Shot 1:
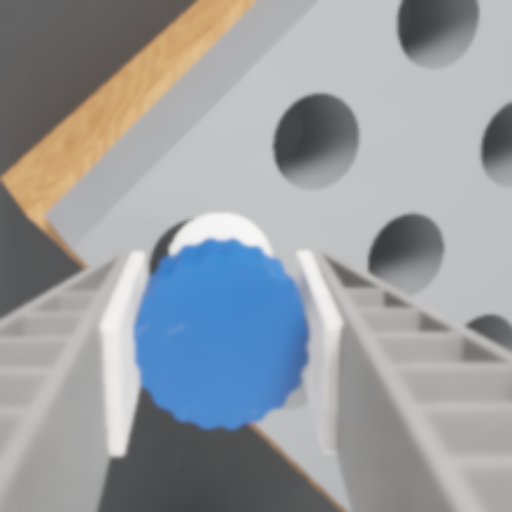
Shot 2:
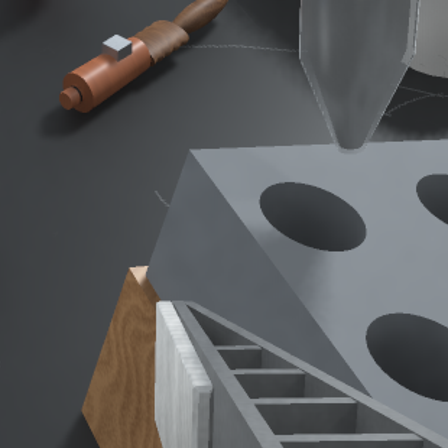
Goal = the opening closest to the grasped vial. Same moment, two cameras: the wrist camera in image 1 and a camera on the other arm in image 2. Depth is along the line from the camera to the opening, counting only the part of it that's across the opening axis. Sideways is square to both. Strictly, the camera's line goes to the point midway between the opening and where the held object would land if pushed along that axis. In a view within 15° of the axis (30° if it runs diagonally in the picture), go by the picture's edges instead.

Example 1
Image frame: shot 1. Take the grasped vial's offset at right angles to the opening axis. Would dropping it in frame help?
Yes
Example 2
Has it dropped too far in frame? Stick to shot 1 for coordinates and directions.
No
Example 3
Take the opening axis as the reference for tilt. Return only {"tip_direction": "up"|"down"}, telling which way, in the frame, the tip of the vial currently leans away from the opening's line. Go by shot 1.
{"tip_direction": "down"}
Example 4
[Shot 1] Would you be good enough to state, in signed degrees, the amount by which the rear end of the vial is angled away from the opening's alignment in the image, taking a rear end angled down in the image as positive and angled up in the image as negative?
-3°
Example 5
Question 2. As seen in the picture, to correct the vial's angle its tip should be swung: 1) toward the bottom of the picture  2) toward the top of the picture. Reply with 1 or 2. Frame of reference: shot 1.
2
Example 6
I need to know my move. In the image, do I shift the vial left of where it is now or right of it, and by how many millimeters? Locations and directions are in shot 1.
Left of it, 1.5 mm
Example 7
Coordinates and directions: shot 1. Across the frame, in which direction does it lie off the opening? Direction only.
right
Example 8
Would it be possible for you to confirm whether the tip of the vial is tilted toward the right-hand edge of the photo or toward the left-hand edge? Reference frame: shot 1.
It is tilted toward the right-hand edge.
